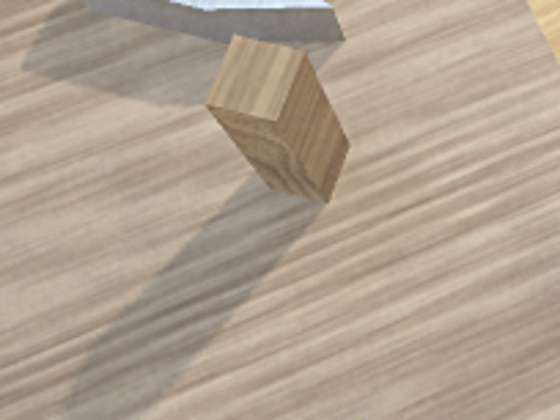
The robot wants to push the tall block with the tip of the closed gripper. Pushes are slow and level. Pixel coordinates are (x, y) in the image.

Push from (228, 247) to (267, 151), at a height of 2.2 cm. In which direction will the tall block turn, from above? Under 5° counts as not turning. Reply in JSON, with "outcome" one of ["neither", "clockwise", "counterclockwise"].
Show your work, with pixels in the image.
In the image, it goes mostly up.
The center of mass is at (285, 126). Projected to the push's height, it's at (295, 142).
The push's line passes left of the center of mass.
Pushing up, left of the center of mass, turns it clockwise.
Answer: {"outcome": "clockwise"}
